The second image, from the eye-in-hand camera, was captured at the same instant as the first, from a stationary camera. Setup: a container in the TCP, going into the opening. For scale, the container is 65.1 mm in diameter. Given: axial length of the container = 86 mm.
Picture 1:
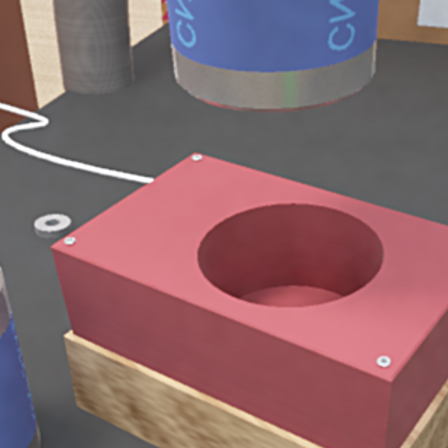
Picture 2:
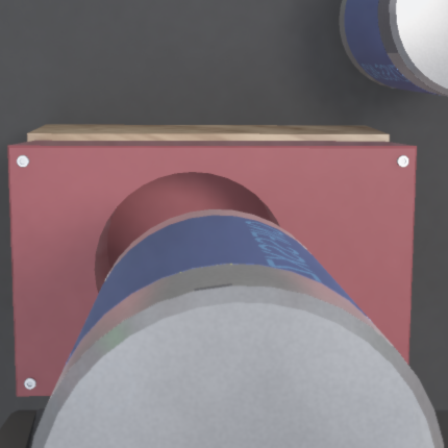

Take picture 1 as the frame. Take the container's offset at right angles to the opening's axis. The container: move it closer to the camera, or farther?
Closer

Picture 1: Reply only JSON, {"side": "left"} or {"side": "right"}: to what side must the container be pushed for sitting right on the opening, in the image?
{"side": "right"}
